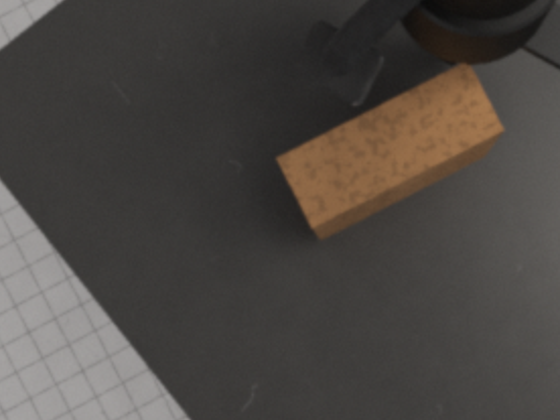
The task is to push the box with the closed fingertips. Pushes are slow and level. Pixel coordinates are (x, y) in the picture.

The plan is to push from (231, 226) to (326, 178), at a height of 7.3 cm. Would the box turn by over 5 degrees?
No.
